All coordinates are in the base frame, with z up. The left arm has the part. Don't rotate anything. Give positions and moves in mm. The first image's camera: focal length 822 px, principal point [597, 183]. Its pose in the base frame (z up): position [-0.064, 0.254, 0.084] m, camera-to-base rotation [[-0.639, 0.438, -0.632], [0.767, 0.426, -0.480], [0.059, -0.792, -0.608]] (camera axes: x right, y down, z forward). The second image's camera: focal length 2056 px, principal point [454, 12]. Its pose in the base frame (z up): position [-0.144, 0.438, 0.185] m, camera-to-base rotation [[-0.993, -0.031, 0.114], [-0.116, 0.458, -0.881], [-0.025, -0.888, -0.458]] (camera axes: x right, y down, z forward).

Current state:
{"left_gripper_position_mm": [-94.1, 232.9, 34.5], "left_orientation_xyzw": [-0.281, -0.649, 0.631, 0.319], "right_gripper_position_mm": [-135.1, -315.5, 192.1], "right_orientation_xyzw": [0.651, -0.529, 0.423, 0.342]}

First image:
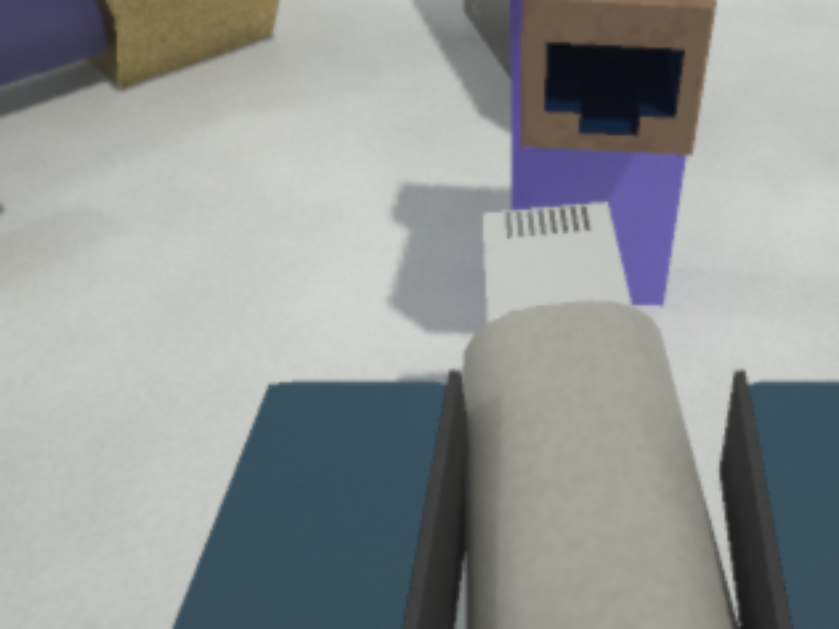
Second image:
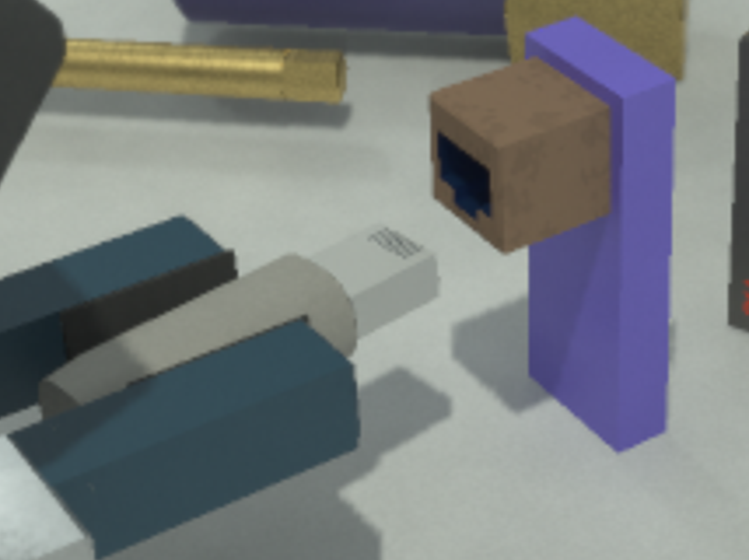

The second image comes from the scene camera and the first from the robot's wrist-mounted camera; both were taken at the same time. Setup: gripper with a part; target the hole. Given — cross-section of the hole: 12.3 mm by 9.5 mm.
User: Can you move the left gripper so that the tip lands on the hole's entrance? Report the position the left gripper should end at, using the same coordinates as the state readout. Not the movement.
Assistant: [-101.6, 233.7, 48.4]
